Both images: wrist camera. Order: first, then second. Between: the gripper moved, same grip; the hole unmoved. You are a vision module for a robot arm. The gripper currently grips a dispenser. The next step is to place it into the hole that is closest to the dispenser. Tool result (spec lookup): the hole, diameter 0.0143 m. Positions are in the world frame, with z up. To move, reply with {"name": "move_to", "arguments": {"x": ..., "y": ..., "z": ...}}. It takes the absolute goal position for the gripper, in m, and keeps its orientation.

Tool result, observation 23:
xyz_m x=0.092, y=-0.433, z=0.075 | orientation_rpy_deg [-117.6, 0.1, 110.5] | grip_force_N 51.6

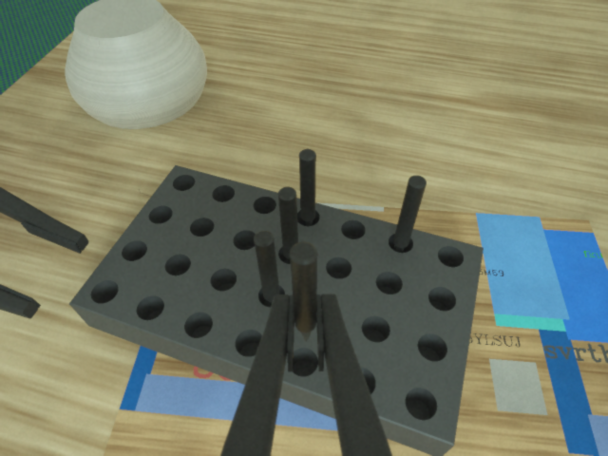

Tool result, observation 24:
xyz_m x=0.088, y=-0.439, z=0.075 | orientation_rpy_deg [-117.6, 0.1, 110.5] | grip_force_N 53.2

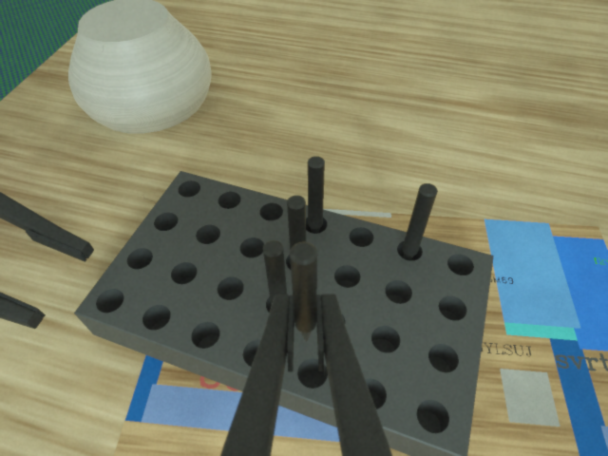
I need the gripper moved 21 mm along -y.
{"name": "move_to", "arguments": {"x": 0.088, "y": -0.460, "z": 0.075}}
